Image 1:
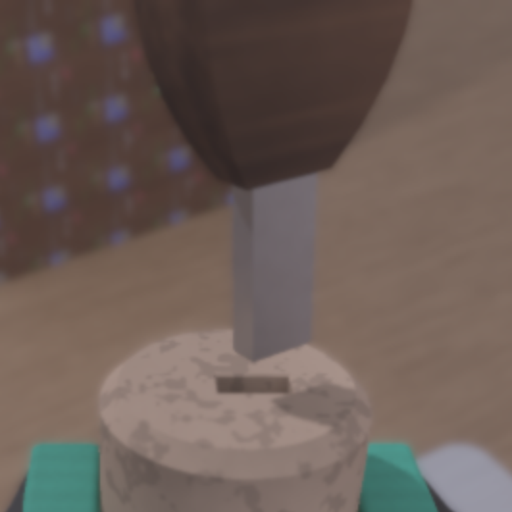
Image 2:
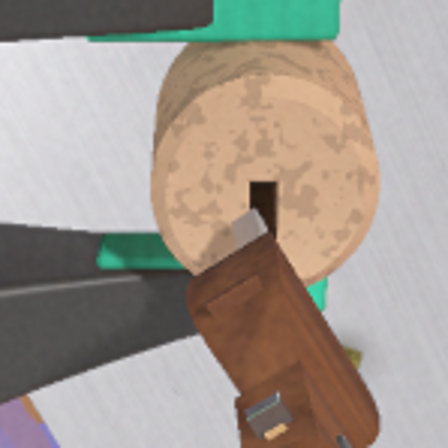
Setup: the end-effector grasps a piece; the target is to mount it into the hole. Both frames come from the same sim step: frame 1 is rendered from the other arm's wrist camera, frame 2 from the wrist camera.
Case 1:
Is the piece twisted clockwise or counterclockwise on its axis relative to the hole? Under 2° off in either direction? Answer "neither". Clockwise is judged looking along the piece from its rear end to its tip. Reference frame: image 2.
counterclockwise
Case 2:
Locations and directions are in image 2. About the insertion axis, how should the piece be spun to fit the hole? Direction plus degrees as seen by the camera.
CW 31°
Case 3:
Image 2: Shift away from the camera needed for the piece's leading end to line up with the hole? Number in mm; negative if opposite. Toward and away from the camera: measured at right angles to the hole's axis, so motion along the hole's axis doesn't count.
-1
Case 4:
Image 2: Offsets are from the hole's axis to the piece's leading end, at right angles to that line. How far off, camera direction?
1 mm too far from the camera.
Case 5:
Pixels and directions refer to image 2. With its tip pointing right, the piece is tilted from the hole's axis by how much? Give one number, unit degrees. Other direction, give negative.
-3
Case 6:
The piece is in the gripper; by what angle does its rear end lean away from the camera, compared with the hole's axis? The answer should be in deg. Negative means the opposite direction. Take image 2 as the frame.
-4
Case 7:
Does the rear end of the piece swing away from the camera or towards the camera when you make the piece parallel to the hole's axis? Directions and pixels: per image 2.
away
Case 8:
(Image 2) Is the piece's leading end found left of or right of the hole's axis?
left
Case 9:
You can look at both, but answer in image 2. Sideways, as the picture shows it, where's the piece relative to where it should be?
Too far left
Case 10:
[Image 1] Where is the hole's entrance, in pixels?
(254, 383)
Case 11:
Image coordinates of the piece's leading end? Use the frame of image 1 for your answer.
(272, 347)
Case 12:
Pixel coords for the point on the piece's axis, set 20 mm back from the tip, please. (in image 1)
(275, 86)
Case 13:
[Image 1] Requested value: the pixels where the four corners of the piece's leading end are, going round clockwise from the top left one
(233, 352), (290, 332), (311, 342), (252, 363)
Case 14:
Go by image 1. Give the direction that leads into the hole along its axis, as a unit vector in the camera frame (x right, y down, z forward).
[0.00, 0.83, 0.56]
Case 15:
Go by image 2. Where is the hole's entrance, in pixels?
(263, 212)
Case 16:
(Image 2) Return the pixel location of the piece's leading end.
(258, 238)
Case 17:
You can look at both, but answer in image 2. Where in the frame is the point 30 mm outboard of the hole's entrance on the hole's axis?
(275, 357)
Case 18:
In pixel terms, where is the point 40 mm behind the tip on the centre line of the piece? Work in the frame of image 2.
(300, 427)
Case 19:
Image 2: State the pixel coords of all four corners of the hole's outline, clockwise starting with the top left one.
(249, 182), (278, 181), (277, 241), (249, 241)
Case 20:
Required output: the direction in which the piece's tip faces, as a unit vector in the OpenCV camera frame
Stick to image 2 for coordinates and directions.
[-0.03, -0.54, 0.84]
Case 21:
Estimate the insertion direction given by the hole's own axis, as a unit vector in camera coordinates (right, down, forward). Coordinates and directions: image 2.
[0.01, -0.60, 0.80]
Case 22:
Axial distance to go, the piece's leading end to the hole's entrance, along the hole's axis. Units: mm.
4 mm
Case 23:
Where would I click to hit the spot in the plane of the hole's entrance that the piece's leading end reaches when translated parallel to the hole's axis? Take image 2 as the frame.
(257, 222)
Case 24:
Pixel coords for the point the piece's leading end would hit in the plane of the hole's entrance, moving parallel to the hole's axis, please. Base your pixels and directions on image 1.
(268, 387)
